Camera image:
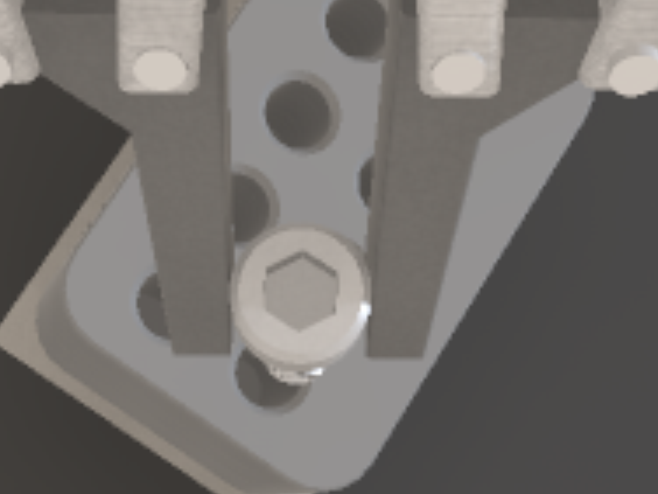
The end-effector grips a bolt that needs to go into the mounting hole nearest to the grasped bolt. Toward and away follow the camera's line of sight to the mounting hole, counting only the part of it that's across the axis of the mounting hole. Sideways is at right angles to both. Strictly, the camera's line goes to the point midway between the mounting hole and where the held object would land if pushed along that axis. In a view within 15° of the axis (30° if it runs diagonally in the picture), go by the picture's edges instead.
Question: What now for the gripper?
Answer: Tilt the bolt's rear end 7° toward the bottom of the picture and 15° to the far side, pivoting on its leading end. Shift the bolt 1.7 mm toward the bottom of the picture and 3.2 mm to the far side. Then push it straight in.
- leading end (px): [295, 349]
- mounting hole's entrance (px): [271, 372]
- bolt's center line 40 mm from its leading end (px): [300, 298]
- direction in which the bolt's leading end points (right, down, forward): [0.01, 0.05, 1.00]
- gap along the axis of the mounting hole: 24.3 mm
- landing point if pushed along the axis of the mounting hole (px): [249, 369]
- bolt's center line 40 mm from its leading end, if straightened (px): [401, 304]
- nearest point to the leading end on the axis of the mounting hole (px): [320, 353]
